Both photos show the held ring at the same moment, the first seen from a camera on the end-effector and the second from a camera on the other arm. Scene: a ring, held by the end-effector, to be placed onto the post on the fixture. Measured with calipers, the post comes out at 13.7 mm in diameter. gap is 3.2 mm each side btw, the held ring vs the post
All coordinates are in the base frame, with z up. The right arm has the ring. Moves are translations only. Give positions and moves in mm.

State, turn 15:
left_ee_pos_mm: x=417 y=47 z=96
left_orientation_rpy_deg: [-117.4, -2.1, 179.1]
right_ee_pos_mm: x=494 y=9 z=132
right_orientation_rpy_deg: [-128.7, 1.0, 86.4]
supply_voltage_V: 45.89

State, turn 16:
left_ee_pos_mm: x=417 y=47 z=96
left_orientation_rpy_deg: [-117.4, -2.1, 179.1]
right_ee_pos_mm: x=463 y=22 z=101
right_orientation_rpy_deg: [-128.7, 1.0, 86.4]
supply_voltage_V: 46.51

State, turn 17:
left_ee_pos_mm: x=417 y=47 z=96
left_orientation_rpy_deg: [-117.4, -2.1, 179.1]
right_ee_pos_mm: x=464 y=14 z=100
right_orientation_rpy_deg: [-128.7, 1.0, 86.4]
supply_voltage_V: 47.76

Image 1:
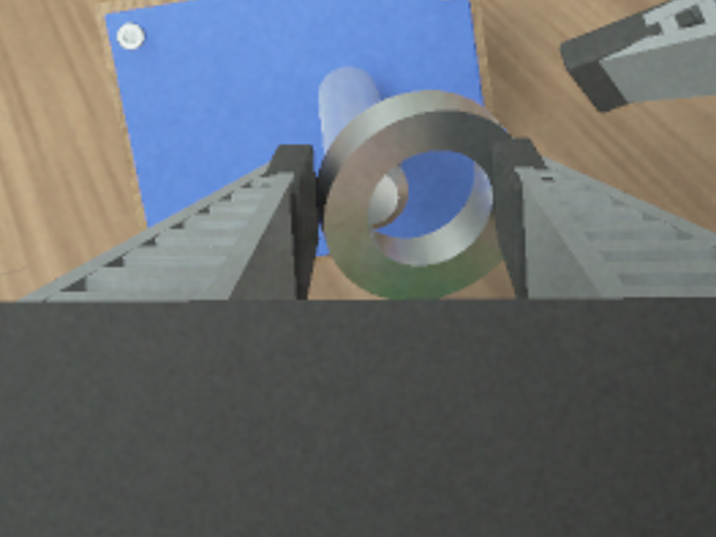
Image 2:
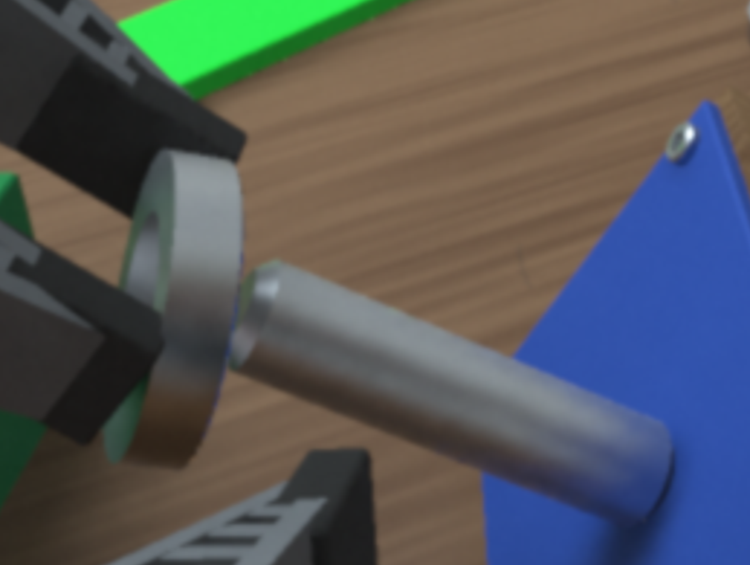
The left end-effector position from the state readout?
x=417 y=47 z=96
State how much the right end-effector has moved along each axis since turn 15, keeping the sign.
x=-30 y=5 z=-32
